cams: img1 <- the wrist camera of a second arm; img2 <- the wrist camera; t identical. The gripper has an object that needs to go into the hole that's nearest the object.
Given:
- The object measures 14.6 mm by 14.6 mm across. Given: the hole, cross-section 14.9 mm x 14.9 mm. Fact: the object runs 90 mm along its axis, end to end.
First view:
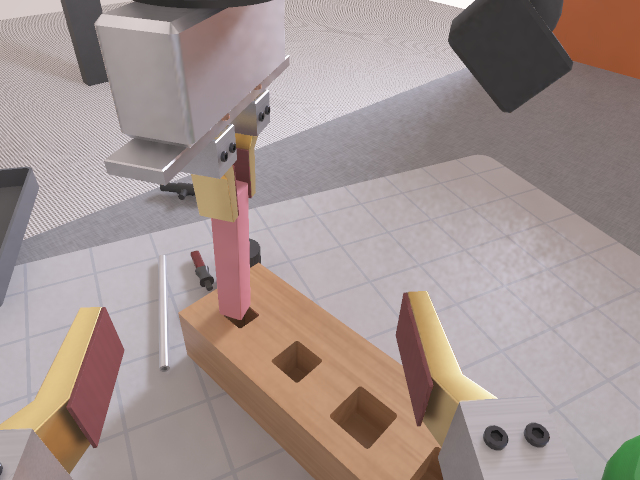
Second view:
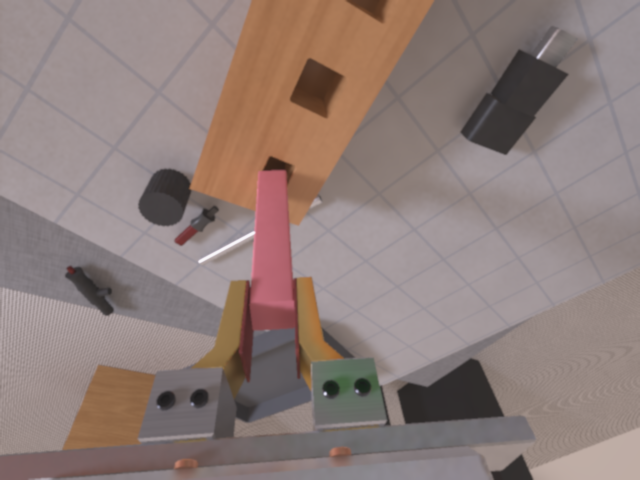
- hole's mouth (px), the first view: [241, 315]
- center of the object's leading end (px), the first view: [235, 308]
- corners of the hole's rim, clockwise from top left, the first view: [224, 315], [243, 302], [258, 315], [239, 328]
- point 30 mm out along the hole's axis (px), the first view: [238, 279]
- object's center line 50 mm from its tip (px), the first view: [231, 248]
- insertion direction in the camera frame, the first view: [-0.04, 0.77, 0.63]
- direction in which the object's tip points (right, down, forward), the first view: [-0.08, 0.75, 0.66]
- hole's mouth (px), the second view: [277, 172]
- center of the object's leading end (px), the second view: [272, 182]
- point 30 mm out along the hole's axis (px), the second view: [277, 206]
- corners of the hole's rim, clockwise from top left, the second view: [270, 156], [296, 166], [284, 188], [259, 178]
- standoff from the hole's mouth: 1.2 mm
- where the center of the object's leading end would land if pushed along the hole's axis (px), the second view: [272, 181]
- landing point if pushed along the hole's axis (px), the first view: [235, 309]
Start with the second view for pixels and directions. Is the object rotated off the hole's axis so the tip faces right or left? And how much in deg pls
left, 1 deg
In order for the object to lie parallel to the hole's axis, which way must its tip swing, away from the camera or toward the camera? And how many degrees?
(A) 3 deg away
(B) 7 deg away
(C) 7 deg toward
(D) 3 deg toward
D
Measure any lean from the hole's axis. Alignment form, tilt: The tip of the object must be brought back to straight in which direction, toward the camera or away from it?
The tip must be brought back 3° toward the camera.
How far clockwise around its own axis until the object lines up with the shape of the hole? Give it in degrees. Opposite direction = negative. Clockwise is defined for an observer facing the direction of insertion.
25
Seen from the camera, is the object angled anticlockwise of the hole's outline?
Yes
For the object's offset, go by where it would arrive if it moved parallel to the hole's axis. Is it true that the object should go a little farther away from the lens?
No
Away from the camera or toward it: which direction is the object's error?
Away from the camera.
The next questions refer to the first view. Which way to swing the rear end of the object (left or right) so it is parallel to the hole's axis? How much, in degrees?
left, 2 deg
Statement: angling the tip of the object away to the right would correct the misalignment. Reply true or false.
true
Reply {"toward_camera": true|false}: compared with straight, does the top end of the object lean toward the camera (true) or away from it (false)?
{"toward_camera": true}
